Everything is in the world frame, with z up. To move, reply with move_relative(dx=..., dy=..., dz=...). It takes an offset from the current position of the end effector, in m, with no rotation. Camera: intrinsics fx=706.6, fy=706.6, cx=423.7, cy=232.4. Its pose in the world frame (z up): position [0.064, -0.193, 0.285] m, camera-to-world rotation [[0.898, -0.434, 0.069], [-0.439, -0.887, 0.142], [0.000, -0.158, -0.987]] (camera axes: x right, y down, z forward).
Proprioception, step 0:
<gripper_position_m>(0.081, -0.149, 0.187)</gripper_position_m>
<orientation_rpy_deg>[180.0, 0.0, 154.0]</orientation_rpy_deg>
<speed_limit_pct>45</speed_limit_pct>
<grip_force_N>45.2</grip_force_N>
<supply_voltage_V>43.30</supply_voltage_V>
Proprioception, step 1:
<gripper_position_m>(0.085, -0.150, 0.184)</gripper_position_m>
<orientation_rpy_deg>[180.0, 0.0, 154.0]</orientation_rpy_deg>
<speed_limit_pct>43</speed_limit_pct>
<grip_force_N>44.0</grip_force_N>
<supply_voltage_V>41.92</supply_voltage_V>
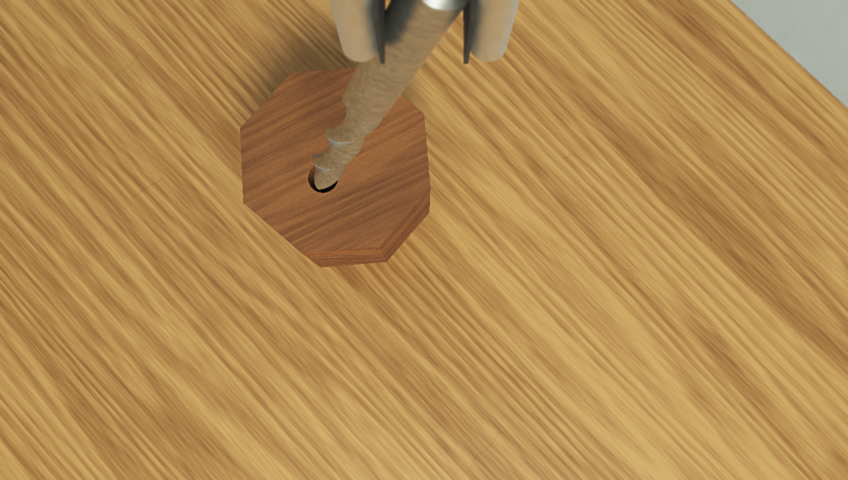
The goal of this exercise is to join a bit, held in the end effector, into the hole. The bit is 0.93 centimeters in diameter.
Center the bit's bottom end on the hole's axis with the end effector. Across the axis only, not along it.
move_relative(dx=-0.001, dy=0.008, dz=0.000)

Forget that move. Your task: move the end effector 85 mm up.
move_relative(dx=0.000, dy=0.000, dz=0.085)

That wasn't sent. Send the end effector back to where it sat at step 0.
move_relative(dx=-0.004, dy=0.001, dz=0.003)

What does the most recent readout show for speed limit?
43%
